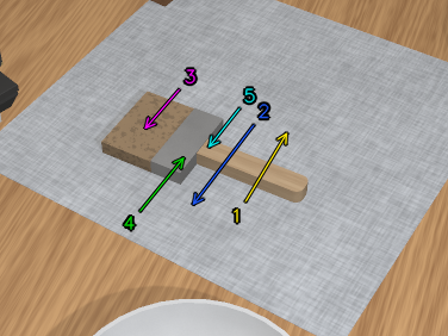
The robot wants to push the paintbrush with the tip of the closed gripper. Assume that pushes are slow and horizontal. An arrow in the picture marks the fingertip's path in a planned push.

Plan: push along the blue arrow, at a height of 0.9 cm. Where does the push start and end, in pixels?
From (253, 125) to (193, 203)

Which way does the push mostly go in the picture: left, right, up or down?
down

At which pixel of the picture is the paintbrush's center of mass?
(190, 146)

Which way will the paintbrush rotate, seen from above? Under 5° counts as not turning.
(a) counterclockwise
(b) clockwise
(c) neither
b
